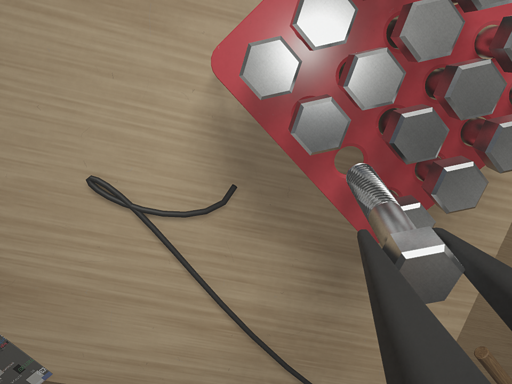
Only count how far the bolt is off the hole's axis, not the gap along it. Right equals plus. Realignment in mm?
-3 mm

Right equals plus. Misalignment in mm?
3 mm

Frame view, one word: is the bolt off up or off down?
down

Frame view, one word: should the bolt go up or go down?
up

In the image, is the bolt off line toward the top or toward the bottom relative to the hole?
Toward the bottom

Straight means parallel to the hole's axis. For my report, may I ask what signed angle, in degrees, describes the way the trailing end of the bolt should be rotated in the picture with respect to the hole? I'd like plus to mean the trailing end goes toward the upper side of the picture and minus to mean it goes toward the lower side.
+7°

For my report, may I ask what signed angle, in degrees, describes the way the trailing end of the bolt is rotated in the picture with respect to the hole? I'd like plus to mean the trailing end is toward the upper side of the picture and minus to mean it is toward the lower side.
-7°
